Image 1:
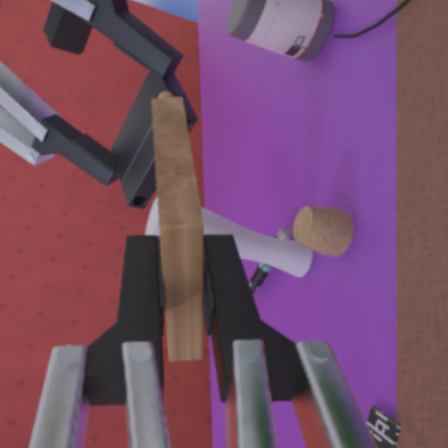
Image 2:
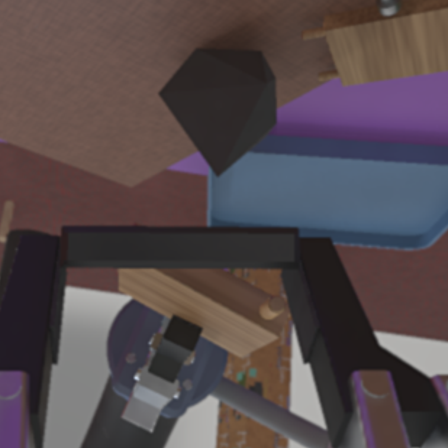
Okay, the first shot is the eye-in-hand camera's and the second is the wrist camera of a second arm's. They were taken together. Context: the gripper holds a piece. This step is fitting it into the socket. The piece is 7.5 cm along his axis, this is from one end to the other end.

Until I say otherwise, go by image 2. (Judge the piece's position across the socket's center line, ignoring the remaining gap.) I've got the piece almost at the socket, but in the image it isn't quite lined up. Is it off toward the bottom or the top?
bottom
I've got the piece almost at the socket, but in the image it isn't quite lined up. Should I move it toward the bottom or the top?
top
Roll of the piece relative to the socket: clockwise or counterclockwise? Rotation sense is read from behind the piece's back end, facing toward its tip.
Counterclockwise
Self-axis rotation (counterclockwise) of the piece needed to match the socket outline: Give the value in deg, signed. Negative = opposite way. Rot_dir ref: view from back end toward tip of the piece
-29
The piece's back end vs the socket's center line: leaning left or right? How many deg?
0°
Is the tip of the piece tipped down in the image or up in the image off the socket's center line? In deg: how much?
13° up
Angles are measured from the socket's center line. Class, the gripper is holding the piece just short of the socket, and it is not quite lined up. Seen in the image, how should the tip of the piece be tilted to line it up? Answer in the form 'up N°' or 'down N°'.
down 13°
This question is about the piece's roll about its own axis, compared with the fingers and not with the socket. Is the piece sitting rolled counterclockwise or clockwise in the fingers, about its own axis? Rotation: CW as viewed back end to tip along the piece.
Counterclockwise
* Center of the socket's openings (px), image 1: (160,165)
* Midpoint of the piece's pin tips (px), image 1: (168,146)
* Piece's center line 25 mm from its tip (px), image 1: (172,186)
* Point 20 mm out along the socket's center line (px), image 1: (174,199)
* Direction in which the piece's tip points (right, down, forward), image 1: [-0.03, -0.64, 0.77]
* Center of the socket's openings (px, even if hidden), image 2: (167,251)
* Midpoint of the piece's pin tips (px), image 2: (211,268)
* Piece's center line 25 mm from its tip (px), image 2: (200,286)
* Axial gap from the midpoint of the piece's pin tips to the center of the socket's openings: 5 mm
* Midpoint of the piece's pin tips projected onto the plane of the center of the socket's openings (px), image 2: (213,268)
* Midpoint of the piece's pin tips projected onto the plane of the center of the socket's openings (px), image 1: (164,138)
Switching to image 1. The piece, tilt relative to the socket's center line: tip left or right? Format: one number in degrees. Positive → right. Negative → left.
9
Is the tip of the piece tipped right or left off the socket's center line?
Right
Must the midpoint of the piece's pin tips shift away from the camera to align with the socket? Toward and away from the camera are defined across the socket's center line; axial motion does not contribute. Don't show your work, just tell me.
Yes
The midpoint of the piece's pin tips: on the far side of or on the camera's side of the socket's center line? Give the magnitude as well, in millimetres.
12 mm to the camera's side
